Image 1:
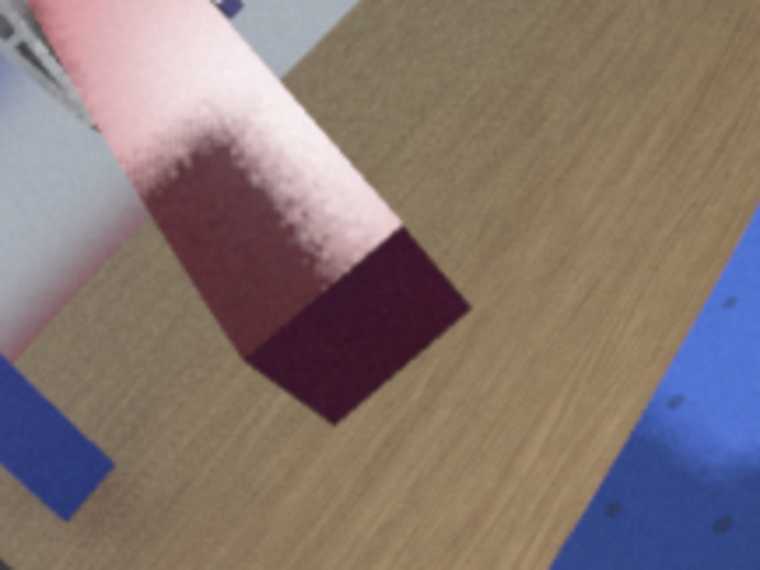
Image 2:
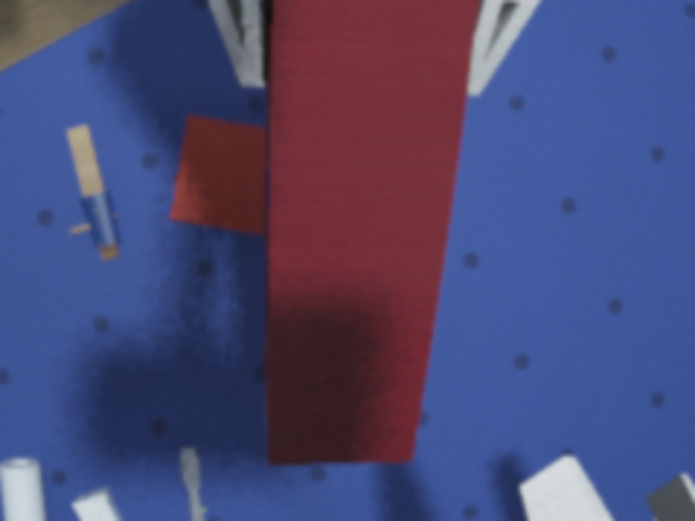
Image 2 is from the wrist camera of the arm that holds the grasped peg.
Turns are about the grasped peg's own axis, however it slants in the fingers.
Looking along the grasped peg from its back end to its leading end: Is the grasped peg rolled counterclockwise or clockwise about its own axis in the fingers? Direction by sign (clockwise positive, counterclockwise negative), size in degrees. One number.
-4
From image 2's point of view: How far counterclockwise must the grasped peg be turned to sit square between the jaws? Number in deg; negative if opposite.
-4
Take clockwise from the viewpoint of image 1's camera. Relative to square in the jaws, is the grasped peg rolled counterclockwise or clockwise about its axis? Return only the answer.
Clockwise
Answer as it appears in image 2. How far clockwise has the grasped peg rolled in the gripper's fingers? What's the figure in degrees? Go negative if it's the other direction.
-4
